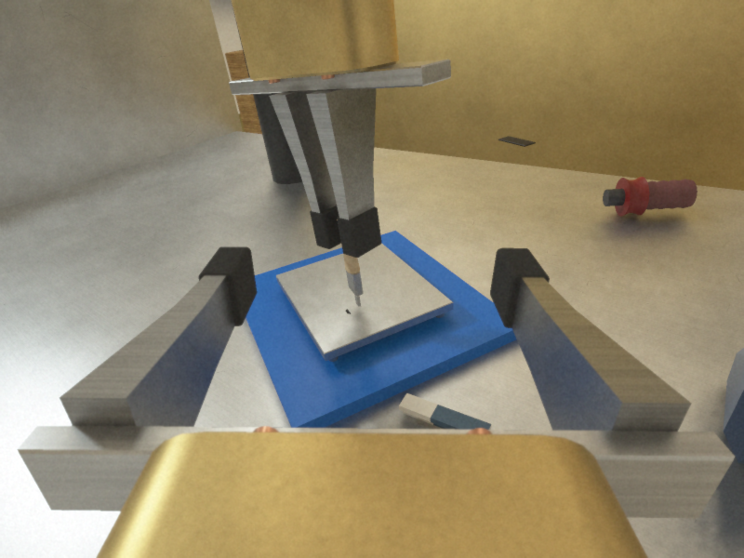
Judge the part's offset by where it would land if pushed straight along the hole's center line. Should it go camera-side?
Yes.
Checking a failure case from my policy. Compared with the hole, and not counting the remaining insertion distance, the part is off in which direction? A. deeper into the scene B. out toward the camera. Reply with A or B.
A
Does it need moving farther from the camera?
No.
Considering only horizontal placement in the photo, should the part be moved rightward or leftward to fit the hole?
It should be moved leftward.
